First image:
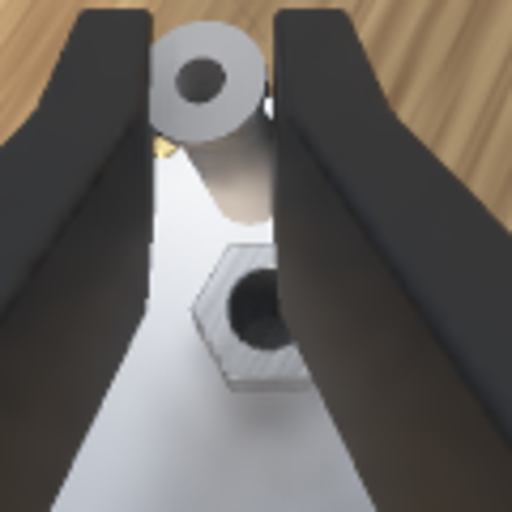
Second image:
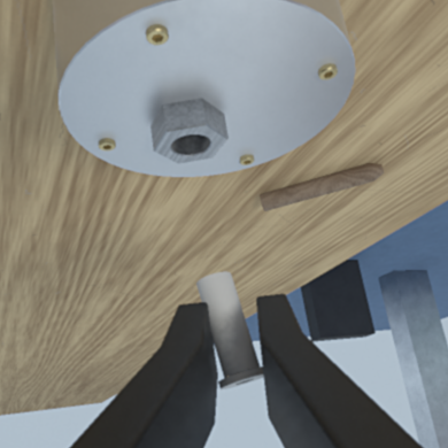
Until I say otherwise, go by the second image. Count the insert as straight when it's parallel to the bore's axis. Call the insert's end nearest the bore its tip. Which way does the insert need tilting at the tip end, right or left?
Right

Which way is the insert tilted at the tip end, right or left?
Left

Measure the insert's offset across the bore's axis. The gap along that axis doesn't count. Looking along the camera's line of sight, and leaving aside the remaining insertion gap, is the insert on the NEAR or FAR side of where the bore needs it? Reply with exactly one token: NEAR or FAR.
FAR

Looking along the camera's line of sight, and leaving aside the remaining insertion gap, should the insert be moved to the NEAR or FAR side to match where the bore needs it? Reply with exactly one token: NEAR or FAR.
NEAR

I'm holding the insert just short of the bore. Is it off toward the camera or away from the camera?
It's off away from the camera.

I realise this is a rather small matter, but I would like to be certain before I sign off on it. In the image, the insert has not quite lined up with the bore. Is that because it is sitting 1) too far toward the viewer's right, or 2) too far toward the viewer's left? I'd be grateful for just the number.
1

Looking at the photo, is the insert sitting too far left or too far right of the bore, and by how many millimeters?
Too far right, 0.8 mm

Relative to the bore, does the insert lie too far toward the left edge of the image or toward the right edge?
It lies too far toward the right edge.
